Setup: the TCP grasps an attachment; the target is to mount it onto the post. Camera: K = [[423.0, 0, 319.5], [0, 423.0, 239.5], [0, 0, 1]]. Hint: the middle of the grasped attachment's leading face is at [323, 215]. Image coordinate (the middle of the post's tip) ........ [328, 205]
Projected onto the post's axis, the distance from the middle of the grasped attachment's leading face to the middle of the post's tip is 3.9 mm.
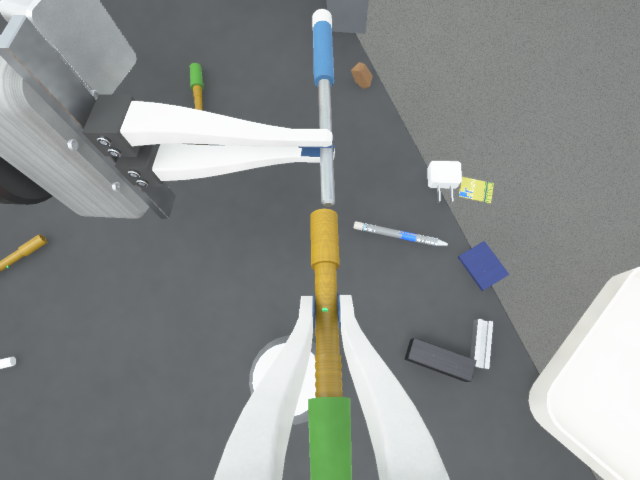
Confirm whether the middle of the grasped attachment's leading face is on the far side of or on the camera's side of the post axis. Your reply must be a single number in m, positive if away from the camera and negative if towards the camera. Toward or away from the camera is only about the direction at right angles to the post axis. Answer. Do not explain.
0.001

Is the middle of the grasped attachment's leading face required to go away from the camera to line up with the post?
no

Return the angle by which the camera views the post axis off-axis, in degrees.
59°

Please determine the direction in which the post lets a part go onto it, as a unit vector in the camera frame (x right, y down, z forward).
[-0.02, -0.90, 0.44]

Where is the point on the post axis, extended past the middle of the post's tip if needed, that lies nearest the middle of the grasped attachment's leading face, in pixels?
[328, 213]

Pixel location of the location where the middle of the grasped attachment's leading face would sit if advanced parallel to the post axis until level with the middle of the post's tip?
[323, 206]

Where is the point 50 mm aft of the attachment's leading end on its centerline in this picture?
[327, 335]
